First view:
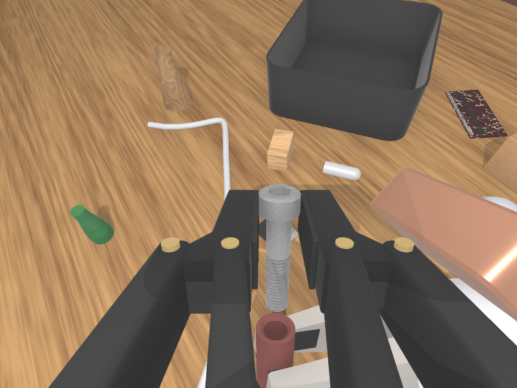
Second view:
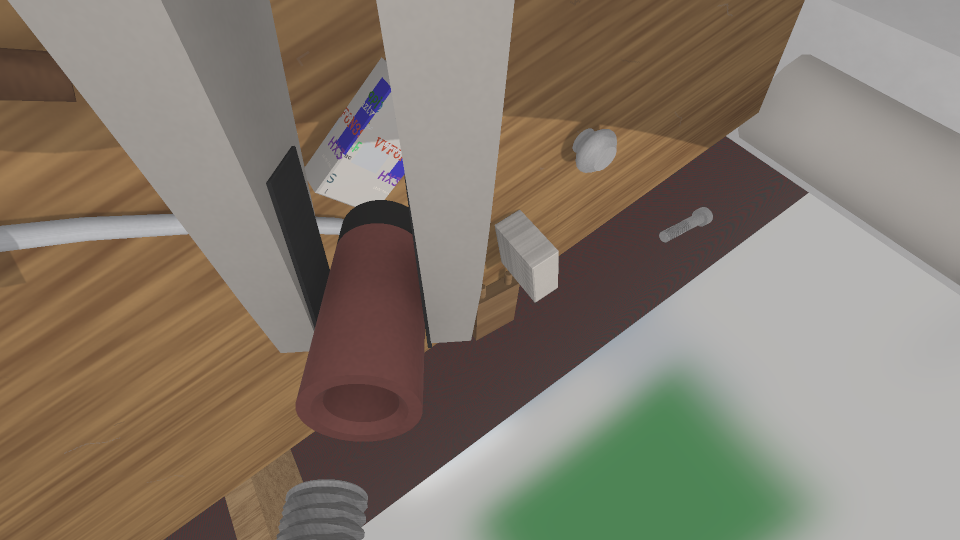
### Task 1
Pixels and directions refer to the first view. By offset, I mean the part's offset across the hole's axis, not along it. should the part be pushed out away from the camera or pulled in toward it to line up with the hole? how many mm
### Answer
pulled in toward the camera, 2.4 mm

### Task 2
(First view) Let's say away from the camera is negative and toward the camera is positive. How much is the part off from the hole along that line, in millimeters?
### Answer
-2.4 mm
